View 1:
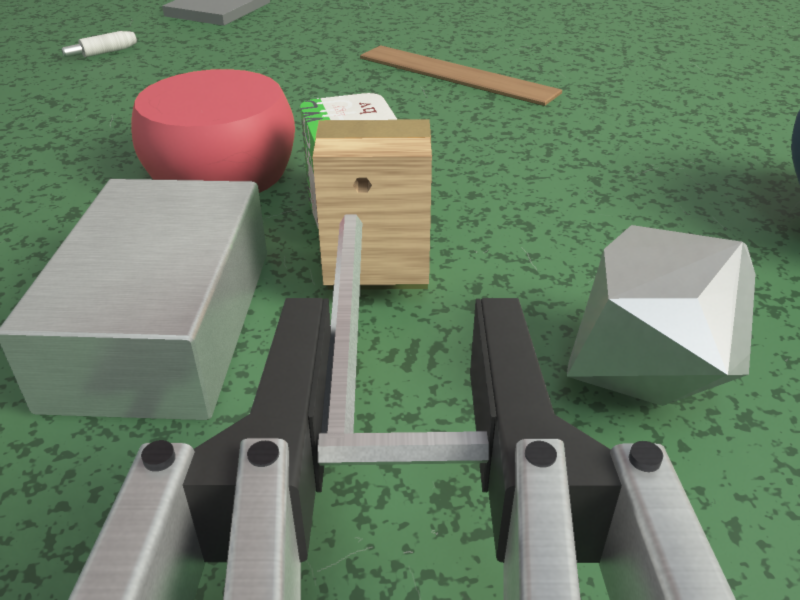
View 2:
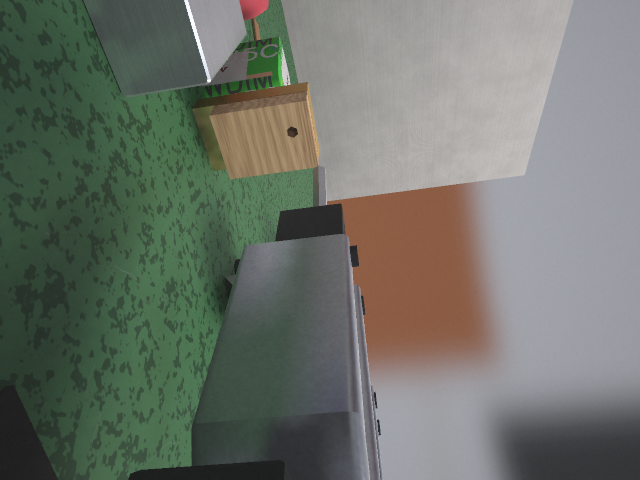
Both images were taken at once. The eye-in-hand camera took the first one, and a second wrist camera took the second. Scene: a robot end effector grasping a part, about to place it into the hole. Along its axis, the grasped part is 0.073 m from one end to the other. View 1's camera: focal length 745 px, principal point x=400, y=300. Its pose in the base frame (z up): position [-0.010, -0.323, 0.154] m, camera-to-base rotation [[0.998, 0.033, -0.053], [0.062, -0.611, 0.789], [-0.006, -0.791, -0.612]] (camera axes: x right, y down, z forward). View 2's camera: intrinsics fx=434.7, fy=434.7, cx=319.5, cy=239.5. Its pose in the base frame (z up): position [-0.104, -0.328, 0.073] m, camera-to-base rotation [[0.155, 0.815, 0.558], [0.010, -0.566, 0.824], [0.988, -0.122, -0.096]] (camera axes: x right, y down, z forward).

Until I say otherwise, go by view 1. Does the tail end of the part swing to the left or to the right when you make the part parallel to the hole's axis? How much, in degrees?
1 degree left
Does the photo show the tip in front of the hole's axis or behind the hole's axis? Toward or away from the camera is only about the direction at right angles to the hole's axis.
in front
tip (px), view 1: x=351, y=222
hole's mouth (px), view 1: x=362, y=185
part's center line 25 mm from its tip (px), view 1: x=347, y=285
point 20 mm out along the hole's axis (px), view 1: x=359, y=221
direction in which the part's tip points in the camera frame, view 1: [-0.02, -0.61, 0.79]
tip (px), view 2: x=319, y=170
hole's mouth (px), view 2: x=292, y=132
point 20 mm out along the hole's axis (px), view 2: x=290, y=151
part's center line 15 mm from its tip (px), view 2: x=319, y=191
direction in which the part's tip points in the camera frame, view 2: [-0.01, -0.63, 0.78]
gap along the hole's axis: 42 mm
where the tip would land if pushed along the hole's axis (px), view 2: x=319, y=126
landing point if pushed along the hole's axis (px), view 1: x=358, y=144
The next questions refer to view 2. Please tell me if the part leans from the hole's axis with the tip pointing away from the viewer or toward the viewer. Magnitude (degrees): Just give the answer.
1 degree toward
